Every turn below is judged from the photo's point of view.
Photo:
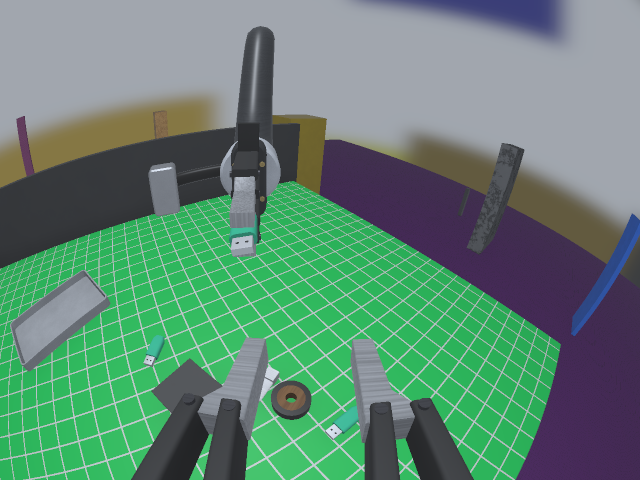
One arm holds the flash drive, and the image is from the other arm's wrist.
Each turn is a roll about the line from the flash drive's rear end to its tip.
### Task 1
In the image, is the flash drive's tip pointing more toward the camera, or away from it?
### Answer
Toward
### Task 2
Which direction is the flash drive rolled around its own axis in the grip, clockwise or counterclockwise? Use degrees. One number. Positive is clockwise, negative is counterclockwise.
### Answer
-8
